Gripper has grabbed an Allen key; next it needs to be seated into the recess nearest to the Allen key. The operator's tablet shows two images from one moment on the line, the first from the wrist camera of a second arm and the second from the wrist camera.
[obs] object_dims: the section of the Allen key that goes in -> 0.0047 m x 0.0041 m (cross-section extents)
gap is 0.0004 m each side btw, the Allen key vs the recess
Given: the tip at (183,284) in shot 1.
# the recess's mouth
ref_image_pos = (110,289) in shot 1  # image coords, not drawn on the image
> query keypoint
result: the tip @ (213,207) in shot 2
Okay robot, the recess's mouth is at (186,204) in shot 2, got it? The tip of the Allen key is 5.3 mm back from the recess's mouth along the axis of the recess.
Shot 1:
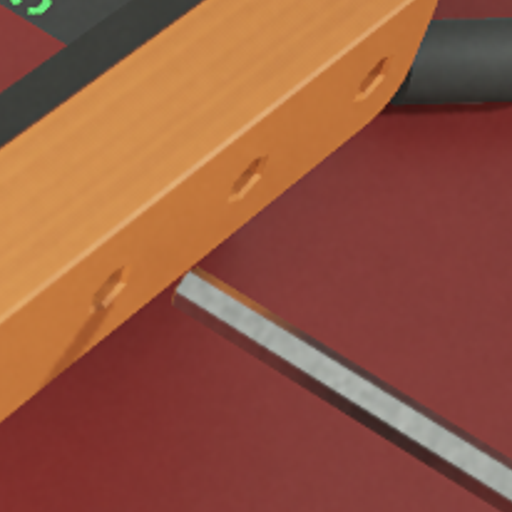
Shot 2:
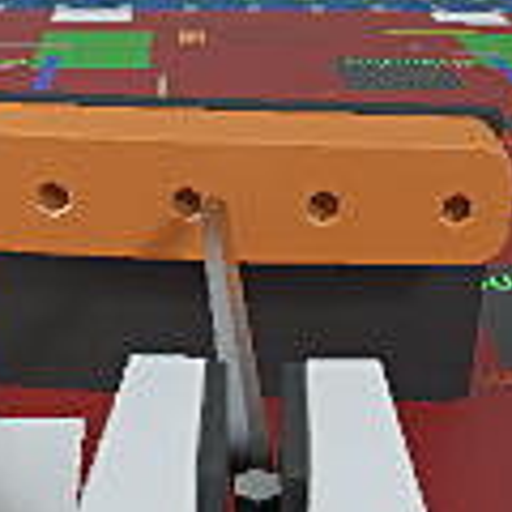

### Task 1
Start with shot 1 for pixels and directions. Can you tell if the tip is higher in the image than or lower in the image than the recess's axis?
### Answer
higher

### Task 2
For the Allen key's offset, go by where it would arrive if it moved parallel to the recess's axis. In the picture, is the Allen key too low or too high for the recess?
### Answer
It's too high in the picture.

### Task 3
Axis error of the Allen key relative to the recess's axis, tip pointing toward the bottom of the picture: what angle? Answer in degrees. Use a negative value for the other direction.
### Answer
6

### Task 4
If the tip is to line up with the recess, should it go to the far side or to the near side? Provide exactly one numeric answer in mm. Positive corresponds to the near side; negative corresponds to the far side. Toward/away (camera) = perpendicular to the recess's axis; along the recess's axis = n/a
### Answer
0.9
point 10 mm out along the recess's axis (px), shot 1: (184,349)
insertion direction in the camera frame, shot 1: [-0.68, -0.61, 0.41]
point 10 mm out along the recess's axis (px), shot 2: (181,231)
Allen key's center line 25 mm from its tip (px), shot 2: (223,278)
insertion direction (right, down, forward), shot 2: [-0.02, -0.27, 0.96]
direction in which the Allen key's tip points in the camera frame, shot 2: [-0.13, -0.23, 0.96]
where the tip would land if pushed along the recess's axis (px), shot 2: (214,193)
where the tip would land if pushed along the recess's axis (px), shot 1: (143,253)
